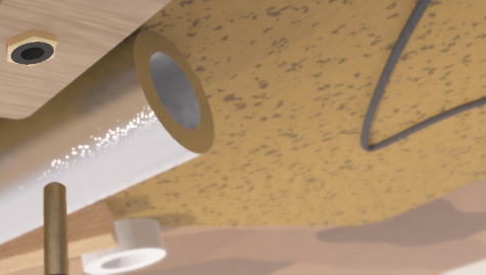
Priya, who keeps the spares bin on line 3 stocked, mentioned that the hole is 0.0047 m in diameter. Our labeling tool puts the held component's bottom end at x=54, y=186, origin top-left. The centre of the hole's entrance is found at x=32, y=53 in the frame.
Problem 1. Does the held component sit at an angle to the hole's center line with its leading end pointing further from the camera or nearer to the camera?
Further
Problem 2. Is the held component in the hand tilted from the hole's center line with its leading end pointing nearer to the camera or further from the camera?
Further
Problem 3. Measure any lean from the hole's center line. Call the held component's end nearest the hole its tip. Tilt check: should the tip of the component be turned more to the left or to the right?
left
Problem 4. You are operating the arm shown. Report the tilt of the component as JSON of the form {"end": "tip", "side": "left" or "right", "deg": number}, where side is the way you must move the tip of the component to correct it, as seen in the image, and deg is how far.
{"end": "tip", "side": "left", "deg": 7}
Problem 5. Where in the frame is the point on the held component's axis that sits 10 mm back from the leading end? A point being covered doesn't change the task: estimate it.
x=55, y=238
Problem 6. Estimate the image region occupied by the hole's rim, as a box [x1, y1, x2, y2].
[20, 47, 44, 59]
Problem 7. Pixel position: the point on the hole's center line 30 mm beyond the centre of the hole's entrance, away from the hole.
x=58, y=203
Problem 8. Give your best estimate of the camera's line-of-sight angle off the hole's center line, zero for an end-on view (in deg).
60
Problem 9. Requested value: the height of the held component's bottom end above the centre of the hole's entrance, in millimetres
27
